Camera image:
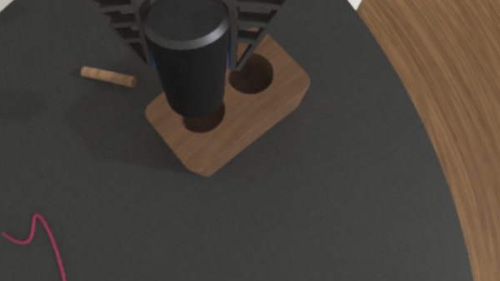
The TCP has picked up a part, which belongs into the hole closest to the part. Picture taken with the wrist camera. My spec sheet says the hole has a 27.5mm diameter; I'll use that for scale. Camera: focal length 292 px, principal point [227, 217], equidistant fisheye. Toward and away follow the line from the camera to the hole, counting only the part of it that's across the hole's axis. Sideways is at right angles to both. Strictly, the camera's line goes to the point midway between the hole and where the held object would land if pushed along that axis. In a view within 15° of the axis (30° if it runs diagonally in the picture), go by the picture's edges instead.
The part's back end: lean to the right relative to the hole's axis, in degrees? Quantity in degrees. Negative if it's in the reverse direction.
9
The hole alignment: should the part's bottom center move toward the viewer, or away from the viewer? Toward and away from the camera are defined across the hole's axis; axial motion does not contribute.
away
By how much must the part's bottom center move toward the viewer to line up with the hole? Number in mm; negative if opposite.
-2.8
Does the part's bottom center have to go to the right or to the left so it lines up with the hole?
left
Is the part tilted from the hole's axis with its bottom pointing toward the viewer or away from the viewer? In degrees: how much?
4° toward
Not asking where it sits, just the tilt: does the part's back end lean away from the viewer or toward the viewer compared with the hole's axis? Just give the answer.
away
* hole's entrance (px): [201, 110]
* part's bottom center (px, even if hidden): [195, 93]
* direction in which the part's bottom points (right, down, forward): [-0.04, 0.07, 1.00]
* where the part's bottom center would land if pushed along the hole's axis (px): [205, 112]
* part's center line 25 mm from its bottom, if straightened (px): [183, 72]
